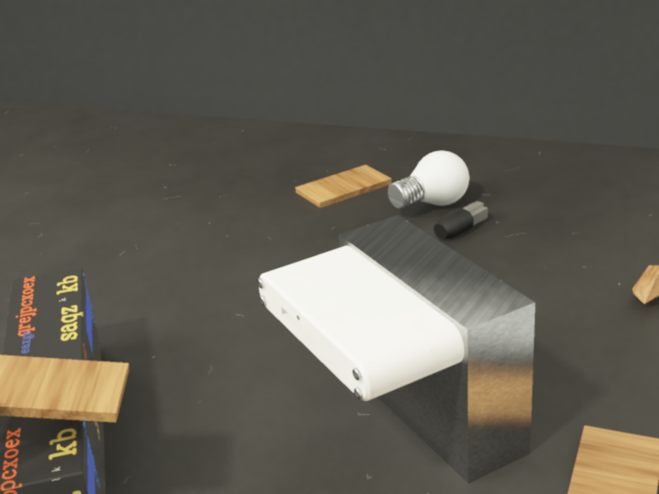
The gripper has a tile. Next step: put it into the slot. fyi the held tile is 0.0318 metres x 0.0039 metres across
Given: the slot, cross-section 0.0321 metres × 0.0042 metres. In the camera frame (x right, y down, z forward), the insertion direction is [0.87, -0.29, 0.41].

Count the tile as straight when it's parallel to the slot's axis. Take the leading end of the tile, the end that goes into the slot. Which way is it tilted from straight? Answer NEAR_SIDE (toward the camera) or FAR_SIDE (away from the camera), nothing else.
NEAR_SIDE
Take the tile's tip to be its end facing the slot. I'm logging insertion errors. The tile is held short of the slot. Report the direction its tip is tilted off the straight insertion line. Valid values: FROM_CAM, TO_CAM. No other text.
TO_CAM
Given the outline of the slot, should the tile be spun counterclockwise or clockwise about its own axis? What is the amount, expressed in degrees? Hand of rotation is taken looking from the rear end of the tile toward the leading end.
1 degree counterclockwise
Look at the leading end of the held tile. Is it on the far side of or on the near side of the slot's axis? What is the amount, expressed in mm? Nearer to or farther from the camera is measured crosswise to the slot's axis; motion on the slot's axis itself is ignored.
0.9 mm to the far side
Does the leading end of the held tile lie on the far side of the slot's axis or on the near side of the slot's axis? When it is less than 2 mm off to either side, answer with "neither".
neither
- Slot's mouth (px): (299, 327)
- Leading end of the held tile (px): (122, 391)
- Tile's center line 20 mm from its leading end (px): (67, 388)
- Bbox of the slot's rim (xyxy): [281, 306, 319, 351]
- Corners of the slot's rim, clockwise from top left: (281, 306), (318, 341), (319, 351), (282, 314)
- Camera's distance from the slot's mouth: 37.1 cm
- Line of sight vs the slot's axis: 70 degrees
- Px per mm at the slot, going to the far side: 0.9
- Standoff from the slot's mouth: 73.2 mm
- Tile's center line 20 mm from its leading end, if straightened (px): (69, 411)
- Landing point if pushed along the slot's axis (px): (298, 327)
